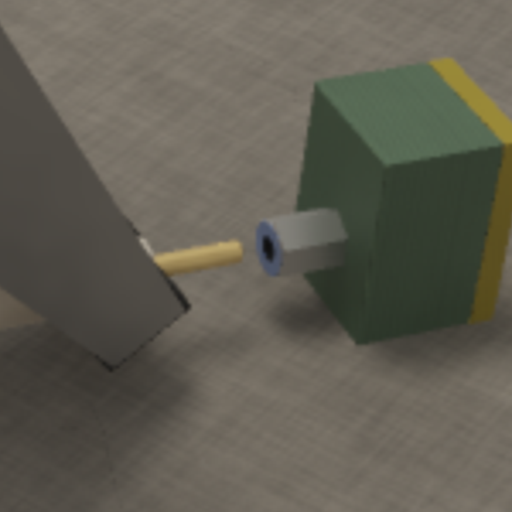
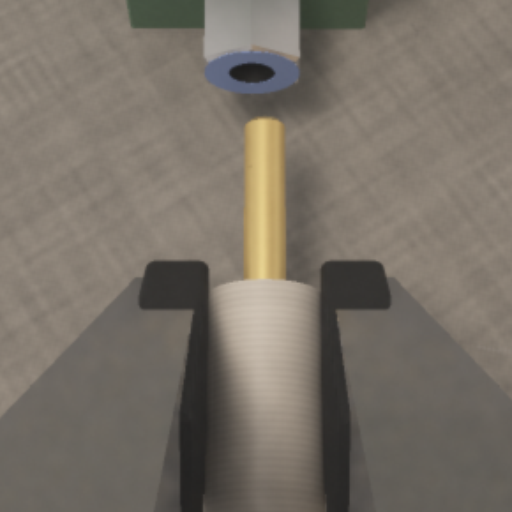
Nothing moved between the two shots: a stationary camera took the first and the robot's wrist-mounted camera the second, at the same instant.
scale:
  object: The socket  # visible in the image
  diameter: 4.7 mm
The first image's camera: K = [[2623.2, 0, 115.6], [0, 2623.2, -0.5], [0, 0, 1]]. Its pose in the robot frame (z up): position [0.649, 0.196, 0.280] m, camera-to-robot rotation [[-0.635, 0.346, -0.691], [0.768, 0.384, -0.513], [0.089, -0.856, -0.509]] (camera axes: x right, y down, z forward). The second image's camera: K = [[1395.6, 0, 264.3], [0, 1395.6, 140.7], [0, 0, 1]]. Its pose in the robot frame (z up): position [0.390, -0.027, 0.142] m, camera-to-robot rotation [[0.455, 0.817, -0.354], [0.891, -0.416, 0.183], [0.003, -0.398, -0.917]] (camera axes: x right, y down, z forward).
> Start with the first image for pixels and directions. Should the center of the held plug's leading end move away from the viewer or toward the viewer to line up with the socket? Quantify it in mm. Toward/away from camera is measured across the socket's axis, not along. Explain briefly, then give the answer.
The first image: leading end at [240, 251], socket at [268, 248]
The second image: leading end at [264, 121], socket at [251, 72]
Let g be the gap along the axis, d the offset away from the first image's camera, and s the offset downward in the first image
s ≈ -0.5 mm
In the first image it looks 4.8 mm out along the axis: 0.91 g + 0.42 d = 4.8
In the second image it looks 1.3 mm across the axis (right is positive): -0.76 d + 0.65 s = 1.3
Solving: g = 6.3 mm, d = -2.1 mm
=> away, 2.1 mm
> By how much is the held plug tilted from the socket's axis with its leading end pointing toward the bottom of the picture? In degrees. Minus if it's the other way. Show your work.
Leading end at [240, 251]
10 mm back along its center line: [187, 261]
If it were straight, that would be at [187, 260]
The difference has a component of 0.1 px toward the bottom of the picture
At about 5.92 px/mm, that's 0.1 / 5.92 = 0.0 mm
Its back end leans asin(0.0 / 10) = 0° that way
=> 0
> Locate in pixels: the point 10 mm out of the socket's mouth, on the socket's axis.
[216, 258]
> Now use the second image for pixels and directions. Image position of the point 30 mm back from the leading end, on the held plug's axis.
[264, 424]
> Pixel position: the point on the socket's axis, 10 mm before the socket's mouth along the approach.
[251, 163]
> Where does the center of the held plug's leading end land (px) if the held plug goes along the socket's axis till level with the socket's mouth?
[265, 65]
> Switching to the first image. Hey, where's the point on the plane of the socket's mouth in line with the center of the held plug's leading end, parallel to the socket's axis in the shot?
[273, 245]
